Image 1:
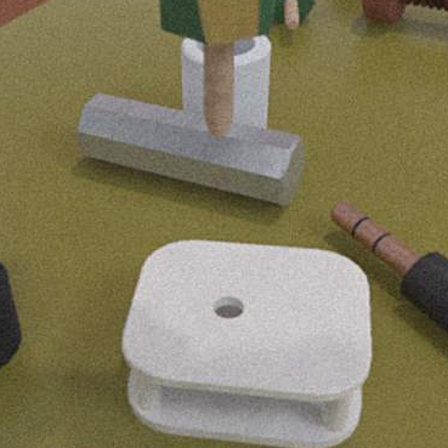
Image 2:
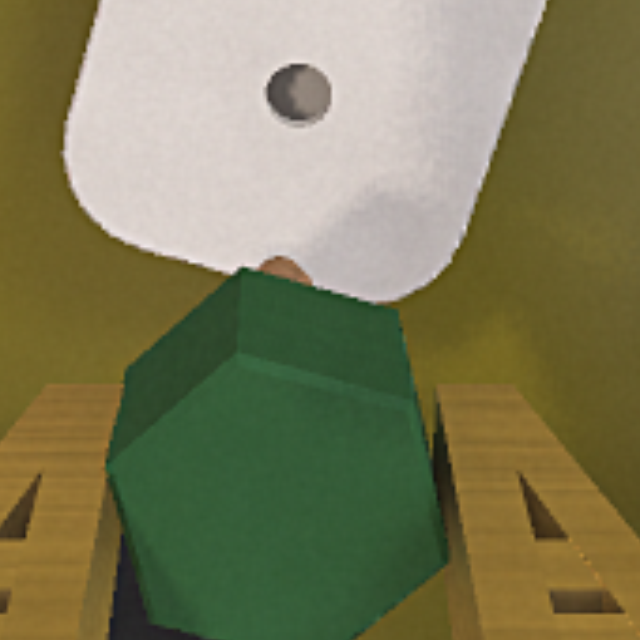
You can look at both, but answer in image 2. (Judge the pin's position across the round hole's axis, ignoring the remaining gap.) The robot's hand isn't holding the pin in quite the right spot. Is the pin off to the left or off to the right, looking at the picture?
It's off to the left.
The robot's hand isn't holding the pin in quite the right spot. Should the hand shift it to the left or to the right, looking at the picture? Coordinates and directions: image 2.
It should shift it to the right.
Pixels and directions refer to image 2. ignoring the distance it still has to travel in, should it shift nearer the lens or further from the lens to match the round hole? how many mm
nearer the lens, 1.9 mm
